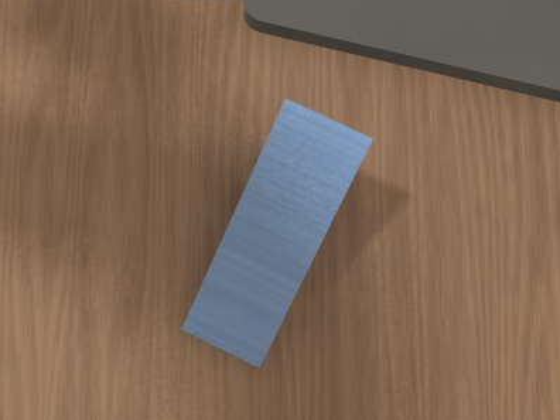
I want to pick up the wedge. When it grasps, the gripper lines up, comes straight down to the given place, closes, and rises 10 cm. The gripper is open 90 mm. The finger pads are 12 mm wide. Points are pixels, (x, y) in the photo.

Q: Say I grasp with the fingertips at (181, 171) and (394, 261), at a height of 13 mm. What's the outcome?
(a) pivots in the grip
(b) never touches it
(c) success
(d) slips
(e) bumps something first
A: c
